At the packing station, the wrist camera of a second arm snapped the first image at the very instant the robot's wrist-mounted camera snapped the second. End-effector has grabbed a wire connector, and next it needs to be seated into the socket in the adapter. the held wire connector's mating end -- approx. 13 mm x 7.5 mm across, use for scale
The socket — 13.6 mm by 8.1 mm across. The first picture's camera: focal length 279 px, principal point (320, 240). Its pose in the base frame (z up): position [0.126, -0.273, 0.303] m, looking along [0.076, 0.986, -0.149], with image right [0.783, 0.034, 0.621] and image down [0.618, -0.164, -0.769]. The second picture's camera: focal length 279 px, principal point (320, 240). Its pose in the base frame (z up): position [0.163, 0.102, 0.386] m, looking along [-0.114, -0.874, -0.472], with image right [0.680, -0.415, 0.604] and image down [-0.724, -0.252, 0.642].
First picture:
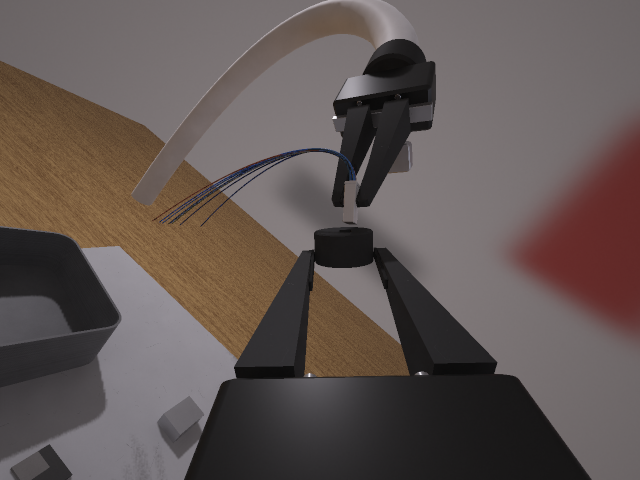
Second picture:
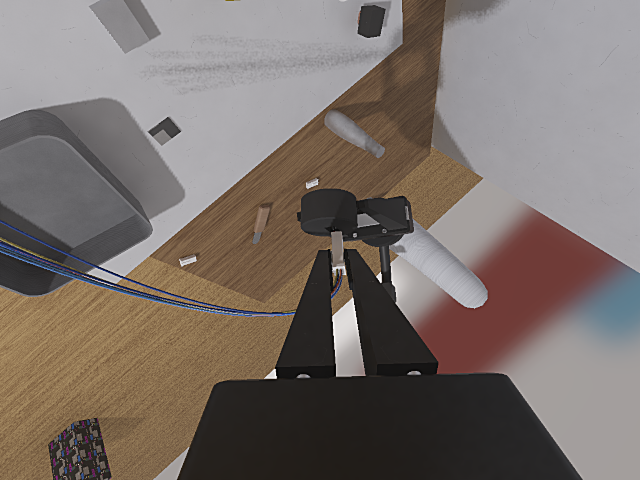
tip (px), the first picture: (349, 223)
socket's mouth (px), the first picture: (345, 231)
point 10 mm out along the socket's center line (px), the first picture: (345, 216)
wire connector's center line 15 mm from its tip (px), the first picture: (351, 201)
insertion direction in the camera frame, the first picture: [0.04, 0.99, 0.16]
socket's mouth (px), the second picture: (332, 229)
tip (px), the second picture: (337, 236)
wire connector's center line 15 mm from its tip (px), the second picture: (338, 254)
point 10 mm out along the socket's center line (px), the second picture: (333, 242)
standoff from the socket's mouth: 5.3 mm
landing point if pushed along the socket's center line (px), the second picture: (336, 229)
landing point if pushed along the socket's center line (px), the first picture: (350, 230)
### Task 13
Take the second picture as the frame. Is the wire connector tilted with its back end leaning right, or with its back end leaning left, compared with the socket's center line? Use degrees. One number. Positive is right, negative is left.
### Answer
+1
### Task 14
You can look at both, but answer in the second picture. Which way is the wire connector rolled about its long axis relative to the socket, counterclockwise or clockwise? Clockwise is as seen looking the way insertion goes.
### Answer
clockwise
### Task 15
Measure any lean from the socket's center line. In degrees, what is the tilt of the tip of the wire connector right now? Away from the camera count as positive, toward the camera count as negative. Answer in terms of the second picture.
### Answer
+14°
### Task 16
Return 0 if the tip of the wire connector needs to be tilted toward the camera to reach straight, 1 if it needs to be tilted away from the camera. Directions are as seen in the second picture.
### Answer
0
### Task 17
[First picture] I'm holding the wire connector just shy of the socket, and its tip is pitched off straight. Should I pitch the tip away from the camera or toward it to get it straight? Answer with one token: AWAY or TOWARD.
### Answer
AWAY
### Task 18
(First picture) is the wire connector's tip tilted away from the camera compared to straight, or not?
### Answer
no
